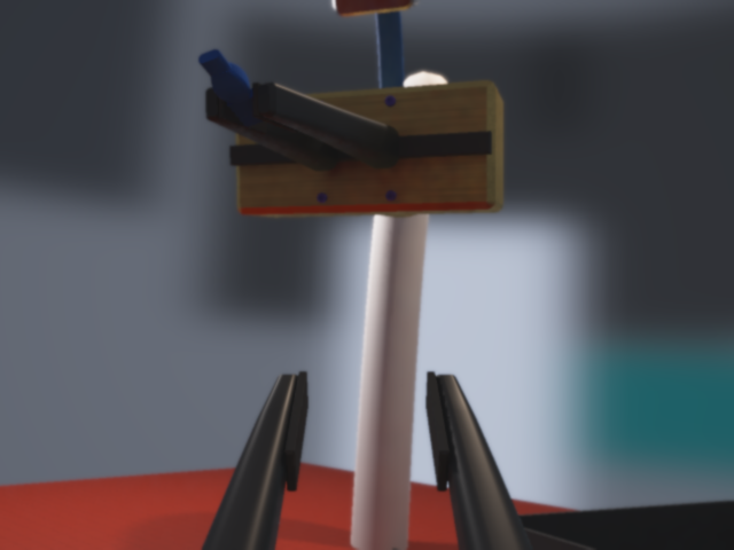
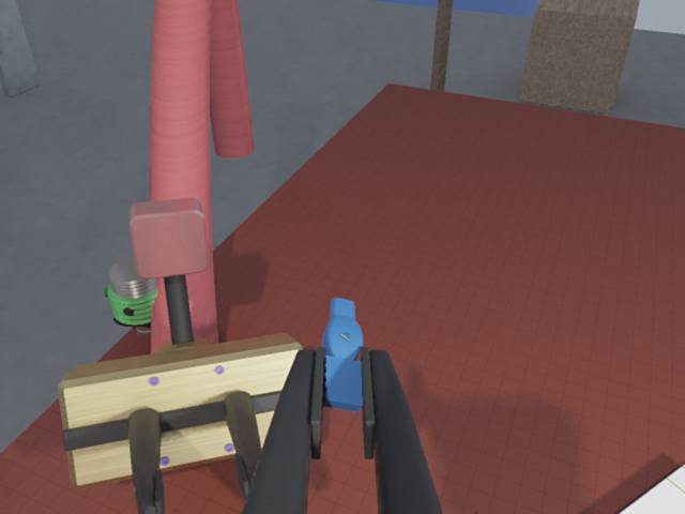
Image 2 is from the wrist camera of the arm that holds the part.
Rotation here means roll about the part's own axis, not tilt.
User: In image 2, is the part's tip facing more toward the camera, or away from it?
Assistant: away
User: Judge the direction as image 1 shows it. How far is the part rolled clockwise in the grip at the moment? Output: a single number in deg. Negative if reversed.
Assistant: -17.2
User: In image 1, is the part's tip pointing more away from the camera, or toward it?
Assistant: toward
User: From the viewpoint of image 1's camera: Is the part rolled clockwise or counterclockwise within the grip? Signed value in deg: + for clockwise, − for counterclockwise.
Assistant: -17.2
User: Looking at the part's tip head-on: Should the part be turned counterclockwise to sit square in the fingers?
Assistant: no
